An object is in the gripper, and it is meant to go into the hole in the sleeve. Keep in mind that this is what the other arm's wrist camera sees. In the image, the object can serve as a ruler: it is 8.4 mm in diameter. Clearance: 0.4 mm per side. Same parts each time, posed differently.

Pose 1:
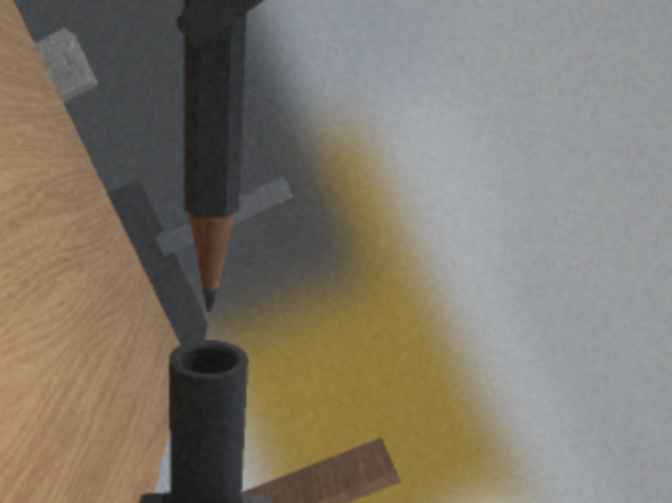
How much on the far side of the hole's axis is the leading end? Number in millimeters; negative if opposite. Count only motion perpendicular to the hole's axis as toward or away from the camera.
0.0
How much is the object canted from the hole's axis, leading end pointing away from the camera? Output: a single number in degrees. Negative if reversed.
0
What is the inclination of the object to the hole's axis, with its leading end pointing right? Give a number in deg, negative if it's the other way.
0
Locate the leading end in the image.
[209, 310]
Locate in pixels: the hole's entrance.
[208, 358]
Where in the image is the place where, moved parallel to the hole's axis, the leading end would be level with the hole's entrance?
[208, 358]
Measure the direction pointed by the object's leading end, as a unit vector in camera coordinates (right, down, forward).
[-0.01, 0.88, 0.47]

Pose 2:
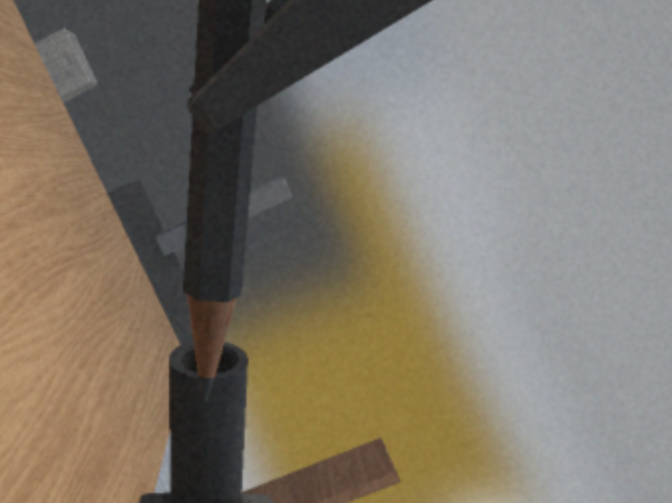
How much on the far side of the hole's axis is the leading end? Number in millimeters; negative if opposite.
-13.2
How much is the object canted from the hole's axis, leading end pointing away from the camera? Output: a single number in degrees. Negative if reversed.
-7
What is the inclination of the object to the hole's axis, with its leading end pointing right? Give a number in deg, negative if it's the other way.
-3
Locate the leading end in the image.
[204, 399]
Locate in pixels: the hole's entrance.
[208, 358]
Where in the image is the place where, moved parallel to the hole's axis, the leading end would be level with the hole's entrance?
[204, 401]
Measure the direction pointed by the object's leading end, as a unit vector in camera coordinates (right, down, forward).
[-0.06, 0.93, 0.37]

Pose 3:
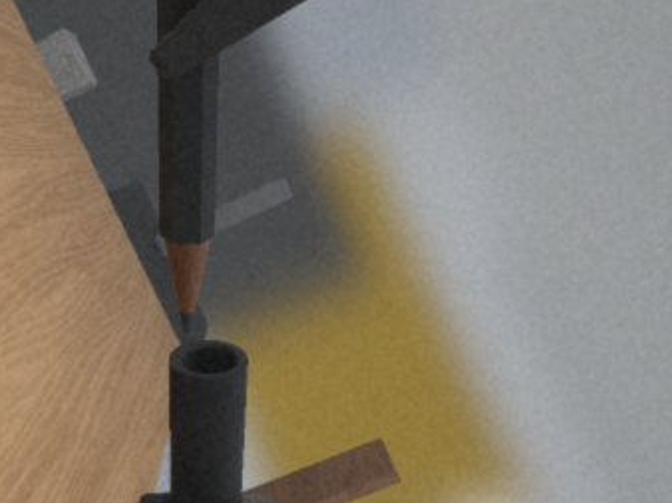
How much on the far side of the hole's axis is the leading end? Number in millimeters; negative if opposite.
0.0
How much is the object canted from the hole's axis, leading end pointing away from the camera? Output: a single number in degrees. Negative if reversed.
0
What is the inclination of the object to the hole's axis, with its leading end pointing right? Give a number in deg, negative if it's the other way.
0
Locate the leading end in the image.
[186, 332]
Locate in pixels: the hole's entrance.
[208, 358]
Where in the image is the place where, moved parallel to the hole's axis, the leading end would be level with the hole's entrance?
[186, 357]
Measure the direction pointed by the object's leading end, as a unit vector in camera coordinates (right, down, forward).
[-0.01, 0.88, 0.48]

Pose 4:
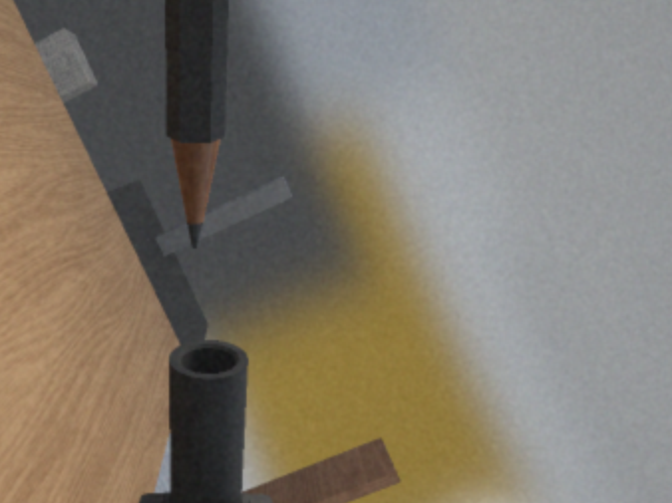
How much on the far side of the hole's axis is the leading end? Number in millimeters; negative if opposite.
-0.1
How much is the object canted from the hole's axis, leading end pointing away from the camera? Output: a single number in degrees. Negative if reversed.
0
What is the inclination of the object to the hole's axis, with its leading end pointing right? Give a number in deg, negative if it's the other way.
0
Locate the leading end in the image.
[194, 247]
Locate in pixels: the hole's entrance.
[208, 358]
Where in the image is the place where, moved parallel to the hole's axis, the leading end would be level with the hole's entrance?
[193, 358]
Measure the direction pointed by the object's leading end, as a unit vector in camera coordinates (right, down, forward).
[-0.01, 0.88, 0.47]

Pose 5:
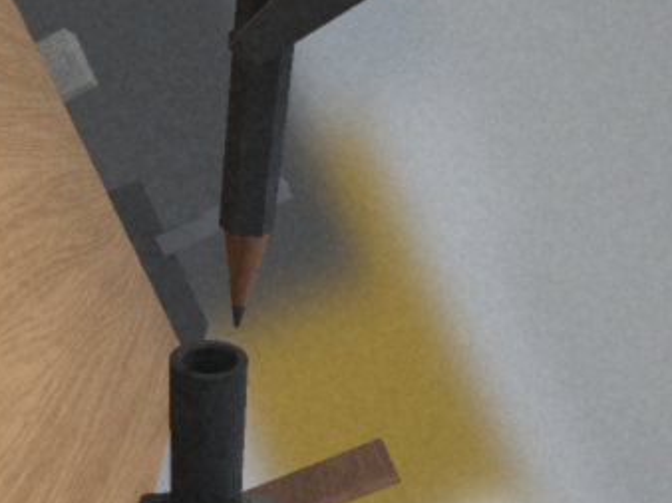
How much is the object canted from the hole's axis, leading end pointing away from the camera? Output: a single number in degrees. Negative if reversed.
0
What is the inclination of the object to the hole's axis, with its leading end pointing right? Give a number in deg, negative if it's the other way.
-3
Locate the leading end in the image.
[236, 326]
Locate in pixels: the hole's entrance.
[208, 358]
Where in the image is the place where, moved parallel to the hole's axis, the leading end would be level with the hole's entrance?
[235, 358]
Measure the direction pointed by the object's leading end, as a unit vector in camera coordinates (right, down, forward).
[-0.06, 0.88, 0.48]

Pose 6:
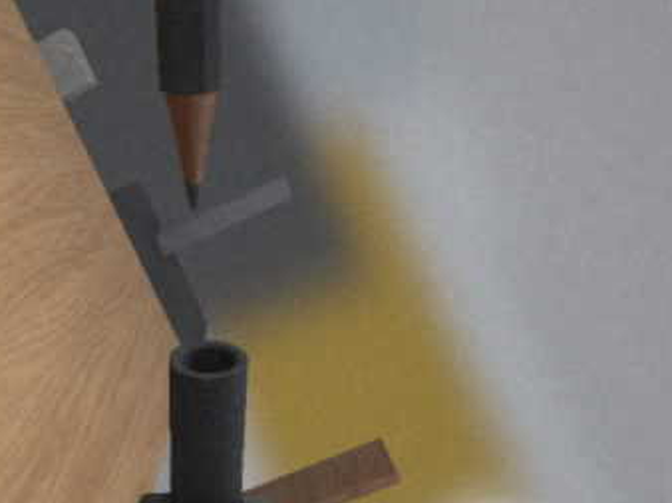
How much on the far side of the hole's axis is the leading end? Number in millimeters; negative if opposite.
-2.5
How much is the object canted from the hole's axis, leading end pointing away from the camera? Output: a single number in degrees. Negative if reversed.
0
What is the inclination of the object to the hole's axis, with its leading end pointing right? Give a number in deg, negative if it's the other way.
2
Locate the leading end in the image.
[193, 209]
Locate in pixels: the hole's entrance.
[208, 358]
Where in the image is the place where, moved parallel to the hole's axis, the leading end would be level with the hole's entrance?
[192, 365]
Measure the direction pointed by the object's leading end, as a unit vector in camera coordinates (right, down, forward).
[0.03, 0.88, 0.47]

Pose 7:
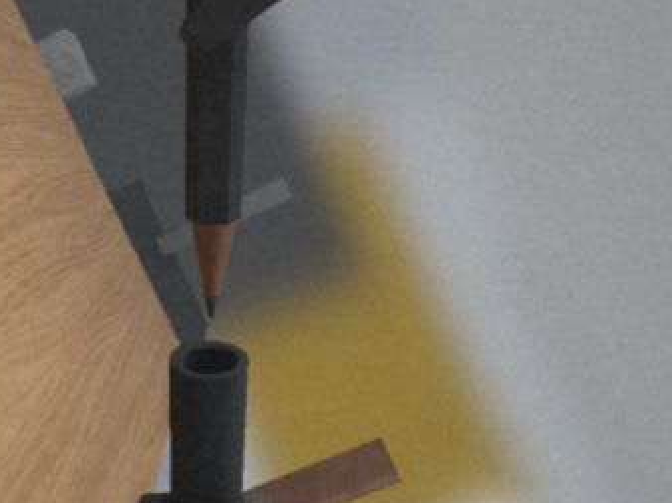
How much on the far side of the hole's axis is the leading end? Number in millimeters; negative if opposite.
0.2
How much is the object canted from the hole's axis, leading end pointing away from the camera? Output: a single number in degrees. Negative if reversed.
0
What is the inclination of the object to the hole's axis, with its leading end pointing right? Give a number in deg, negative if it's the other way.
0
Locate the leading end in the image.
[210, 316]
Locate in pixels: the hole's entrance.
[208, 358]
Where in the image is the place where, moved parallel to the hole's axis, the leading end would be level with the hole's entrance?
[209, 357]
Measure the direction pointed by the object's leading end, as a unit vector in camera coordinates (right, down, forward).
[-0.01, 0.88, 0.47]

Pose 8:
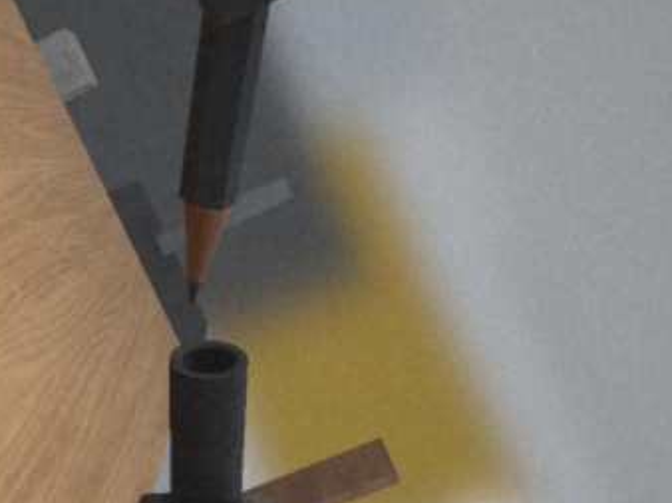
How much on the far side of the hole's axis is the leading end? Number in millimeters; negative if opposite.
-3.0
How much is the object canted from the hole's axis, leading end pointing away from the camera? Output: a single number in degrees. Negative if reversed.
1
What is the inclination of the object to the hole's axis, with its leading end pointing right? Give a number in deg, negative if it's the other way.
-7
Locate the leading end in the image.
[191, 303]
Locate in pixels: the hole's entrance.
[208, 358]
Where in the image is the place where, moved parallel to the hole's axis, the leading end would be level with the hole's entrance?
[191, 367]
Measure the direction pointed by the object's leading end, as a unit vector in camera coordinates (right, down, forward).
[-0.14, 0.86, 0.49]
